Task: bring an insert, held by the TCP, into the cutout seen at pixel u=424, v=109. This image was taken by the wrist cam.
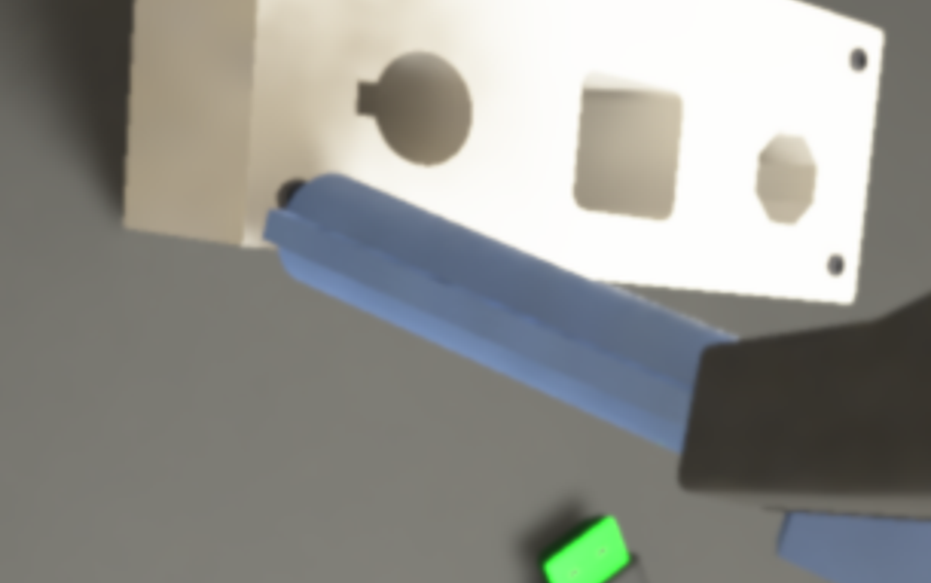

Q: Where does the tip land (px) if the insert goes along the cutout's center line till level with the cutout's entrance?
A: x=299, y=225
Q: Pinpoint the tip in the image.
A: x=324, y=228
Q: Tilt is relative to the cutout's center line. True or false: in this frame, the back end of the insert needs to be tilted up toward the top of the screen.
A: True
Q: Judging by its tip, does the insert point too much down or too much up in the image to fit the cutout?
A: up
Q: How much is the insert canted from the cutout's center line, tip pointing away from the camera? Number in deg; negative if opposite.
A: -16.9
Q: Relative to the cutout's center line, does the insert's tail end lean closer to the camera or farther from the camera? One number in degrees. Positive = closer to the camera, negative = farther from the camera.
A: -16.9
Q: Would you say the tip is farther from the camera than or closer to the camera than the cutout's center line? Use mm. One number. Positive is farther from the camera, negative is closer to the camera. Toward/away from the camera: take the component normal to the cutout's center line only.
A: -15.3
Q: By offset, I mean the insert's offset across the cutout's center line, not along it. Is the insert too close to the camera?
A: Yes.
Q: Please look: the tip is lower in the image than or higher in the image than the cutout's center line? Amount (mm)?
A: 13.8 mm lower
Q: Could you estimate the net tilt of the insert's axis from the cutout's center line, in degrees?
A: 22.4
